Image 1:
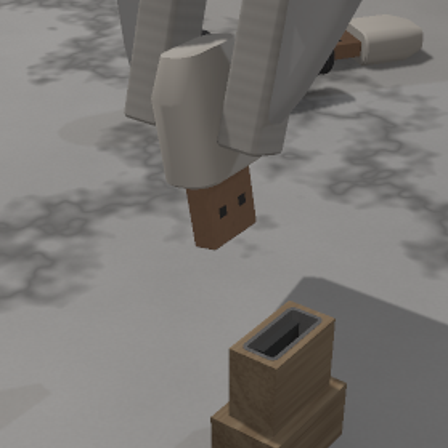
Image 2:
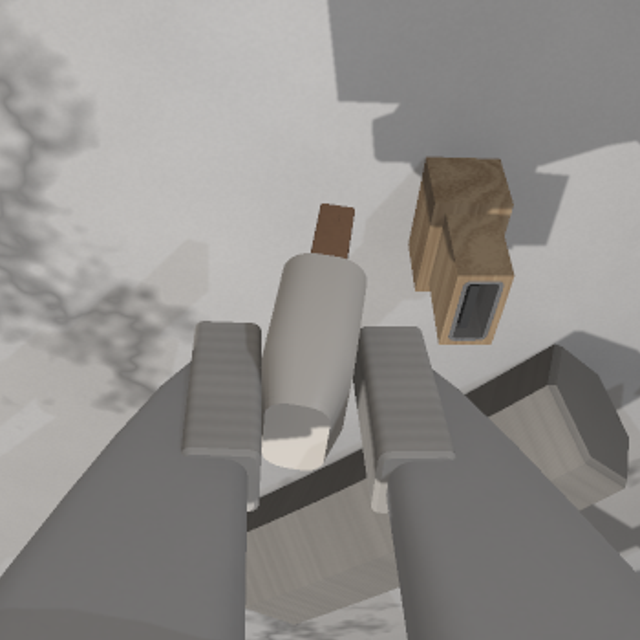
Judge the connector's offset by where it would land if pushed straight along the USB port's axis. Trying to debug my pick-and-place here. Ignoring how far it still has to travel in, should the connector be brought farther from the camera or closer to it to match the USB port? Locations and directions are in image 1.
Closer

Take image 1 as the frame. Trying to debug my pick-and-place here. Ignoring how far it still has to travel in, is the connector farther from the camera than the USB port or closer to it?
Farther

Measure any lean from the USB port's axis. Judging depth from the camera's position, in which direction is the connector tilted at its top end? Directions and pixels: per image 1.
Away from the camera's position

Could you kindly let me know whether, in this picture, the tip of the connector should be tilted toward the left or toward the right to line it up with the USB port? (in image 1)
The tip should be tilted toward the left.

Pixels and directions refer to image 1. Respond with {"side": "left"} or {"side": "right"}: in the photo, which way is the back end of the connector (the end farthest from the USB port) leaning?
{"side": "left"}

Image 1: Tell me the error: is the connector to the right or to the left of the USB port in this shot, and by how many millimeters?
To the left, 9 millimeters

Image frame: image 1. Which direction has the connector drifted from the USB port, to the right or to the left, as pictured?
It has drifted to the left.
